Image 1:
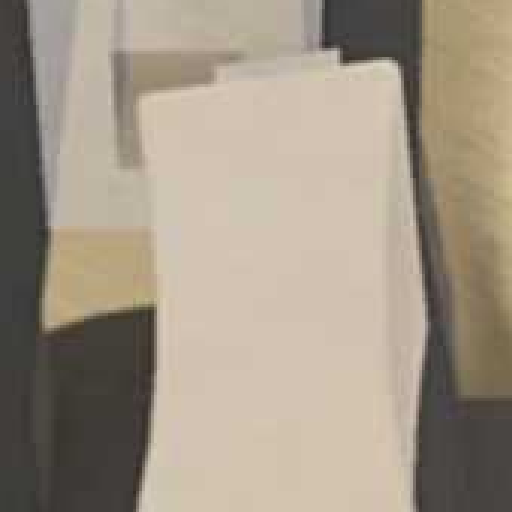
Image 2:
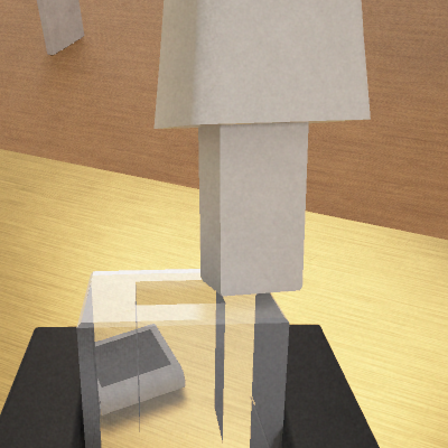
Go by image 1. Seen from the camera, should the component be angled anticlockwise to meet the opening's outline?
No

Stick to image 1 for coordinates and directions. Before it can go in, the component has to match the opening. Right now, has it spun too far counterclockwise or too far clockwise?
counterclockwise

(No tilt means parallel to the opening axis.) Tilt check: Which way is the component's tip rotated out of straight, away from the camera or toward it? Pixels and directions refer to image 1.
The tip is rotated 4° away from the camera.

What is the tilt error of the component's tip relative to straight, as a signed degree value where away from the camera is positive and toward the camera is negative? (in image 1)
+4°

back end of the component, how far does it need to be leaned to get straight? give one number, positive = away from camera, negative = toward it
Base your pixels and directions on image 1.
+4°

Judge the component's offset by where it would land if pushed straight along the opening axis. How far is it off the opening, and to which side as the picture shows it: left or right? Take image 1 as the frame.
7.8 mm to the right

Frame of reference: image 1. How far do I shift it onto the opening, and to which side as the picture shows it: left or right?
7.8 mm to the left

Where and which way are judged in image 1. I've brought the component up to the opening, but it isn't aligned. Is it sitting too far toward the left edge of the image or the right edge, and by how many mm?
The right edge, 7.8 mm
